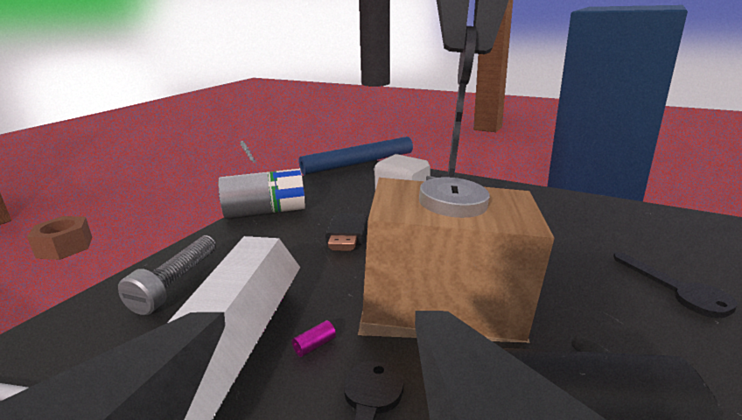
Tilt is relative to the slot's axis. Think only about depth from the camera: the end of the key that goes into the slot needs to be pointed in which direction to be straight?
Away from the camera

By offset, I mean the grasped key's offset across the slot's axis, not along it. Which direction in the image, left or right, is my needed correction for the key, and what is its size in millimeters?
Right, 2.2 mm

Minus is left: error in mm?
-2.2 mm
